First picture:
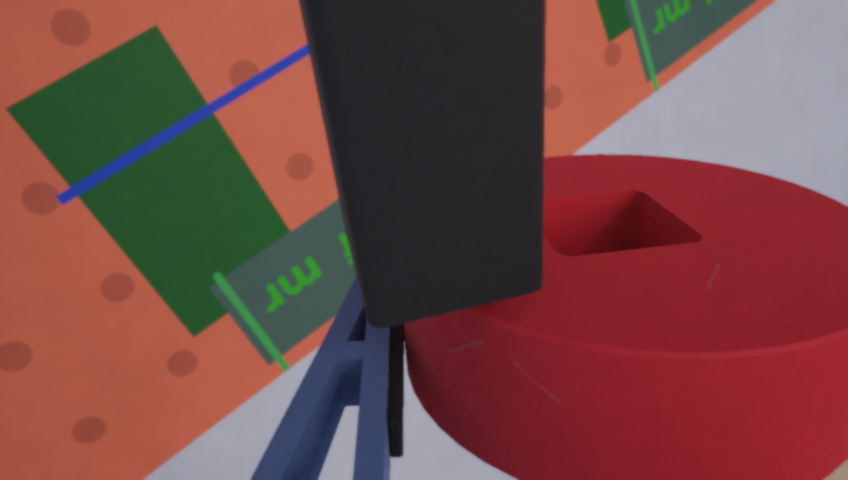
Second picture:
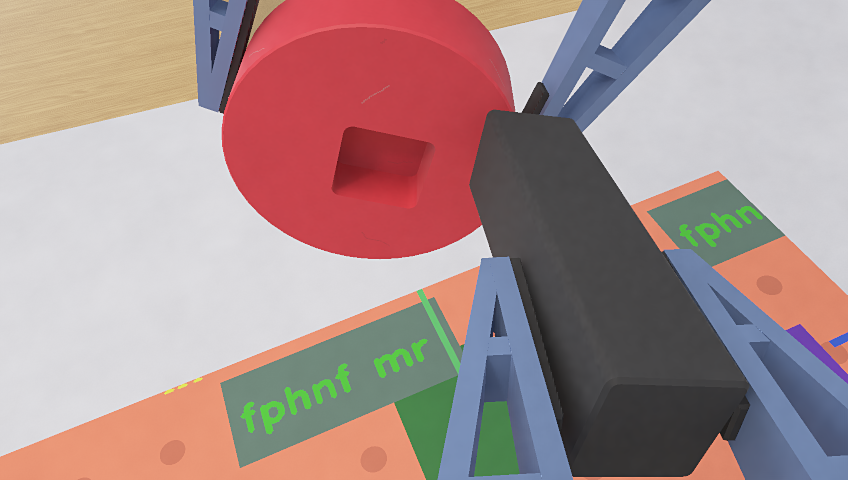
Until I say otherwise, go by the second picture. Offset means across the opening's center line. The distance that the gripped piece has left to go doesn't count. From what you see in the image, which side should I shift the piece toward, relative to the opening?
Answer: The left

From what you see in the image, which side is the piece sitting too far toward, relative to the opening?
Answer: The right

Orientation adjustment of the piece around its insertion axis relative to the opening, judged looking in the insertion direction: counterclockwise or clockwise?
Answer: clockwise

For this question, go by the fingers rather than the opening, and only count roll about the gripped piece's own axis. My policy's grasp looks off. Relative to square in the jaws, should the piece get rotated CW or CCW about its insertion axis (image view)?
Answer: CCW

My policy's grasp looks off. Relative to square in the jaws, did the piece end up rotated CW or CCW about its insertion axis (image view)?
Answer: CW

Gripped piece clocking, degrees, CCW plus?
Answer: -10.9°

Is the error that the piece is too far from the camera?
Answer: No

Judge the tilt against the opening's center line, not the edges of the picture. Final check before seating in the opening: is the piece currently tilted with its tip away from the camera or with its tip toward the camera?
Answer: It is tilted with its tip 9.0° away from the camera.

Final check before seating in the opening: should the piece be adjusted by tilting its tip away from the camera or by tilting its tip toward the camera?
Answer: It should be adjusted by tilting its tip 9.0° toward the camera.

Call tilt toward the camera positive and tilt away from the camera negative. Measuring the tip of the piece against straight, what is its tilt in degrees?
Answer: -9.0°

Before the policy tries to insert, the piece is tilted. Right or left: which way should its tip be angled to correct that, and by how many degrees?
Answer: Right, 7.6 degrees
